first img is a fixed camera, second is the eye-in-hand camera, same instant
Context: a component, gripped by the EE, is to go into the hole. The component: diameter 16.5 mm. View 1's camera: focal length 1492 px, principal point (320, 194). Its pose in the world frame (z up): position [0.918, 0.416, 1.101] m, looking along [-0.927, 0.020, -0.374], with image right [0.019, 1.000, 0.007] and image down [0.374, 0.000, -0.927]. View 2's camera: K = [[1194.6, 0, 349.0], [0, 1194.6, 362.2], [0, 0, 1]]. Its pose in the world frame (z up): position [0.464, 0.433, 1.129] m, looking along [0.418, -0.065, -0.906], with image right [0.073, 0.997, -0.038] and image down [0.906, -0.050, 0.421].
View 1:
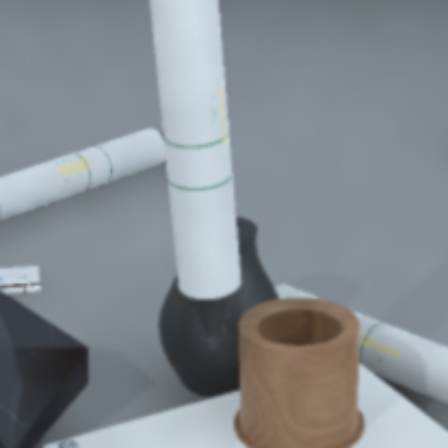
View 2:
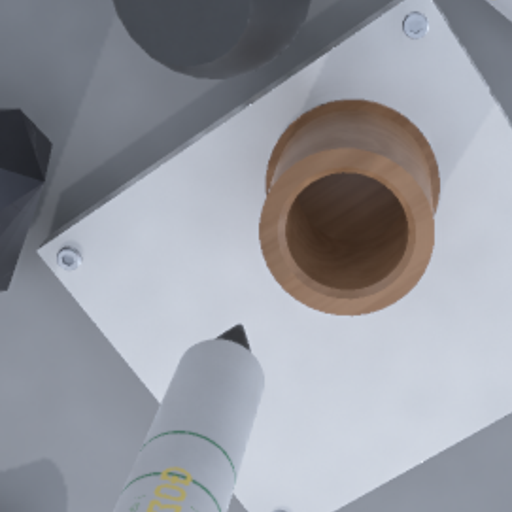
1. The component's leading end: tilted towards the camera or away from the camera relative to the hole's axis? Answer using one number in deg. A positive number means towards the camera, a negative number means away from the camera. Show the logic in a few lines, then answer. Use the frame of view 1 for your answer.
If it were straight, the component would be seen about 62° from end-on
It's seen about 59° from end-on
Its back end leans 62 - 59 = 3° towards the camera, so its leading end points away from the camera
Final answer: -3
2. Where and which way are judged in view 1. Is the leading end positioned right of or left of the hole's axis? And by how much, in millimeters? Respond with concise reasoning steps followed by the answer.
Leading end at (215, 349), hole at (299, 323)
Gap along the axis ≈ 1.3 mm
Pushed straight in, it lands at (216, 353)
Its miss has a component of 83.7 px left
Scale that way ≈ 3.59 px/mm
Offset = 83.7 / 3.59 = 23.3 mm
Final answer: Left, 23.3 mm
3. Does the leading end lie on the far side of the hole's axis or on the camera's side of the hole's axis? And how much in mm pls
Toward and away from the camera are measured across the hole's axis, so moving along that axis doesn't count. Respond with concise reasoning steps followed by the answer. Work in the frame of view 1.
View 1: leading end at (215, 349), hole at (299, 323)
View 2: leading end at (239, 327), hole at (346, 234)
Let g be the gap along the axis, d the offset away from view 1's camera, and s the offset to the right in view 1
s ≈ -23.3 mm
In view 1 it looks -7.0 mm out along the axis: 0.89 g + 0.45 d + 0.01 s = -7.0
In view 2 it looks 21.1 mm out along the axis: 0.32 g - 0.92 d - 0.2 s = 21.1
Solving: g = 1.2 mm, d = -17.4 mm
Final answer: Camera's side, 17.4 mm
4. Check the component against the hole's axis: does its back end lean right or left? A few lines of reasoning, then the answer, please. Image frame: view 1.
Leading end at (215, 349)
50 mm back along its center line: (200, 184)
If it were straight, that would be at (212, 178)
The difference has a component of 11.2 px left
At about 3.87 px/mm, that's 11.2 / 3.87 = 2.9 mm
Its back end leans asin(2.9 / 50) = 3° that way, so its leading end points right
Final answer: Left
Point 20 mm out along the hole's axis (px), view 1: (299, 259)
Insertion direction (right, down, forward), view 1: [-0.01, 0.93, 0.37]
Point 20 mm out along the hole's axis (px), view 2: (342, 270)
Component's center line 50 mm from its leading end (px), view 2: (188, 466)
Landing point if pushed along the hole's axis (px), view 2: (240, 325)
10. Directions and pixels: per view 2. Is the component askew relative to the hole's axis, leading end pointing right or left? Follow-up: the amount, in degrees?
Right, 2°
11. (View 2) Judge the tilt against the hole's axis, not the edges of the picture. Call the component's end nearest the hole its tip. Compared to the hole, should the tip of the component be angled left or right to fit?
Left.
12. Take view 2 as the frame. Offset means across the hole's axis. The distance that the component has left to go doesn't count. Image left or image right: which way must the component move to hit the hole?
Image right
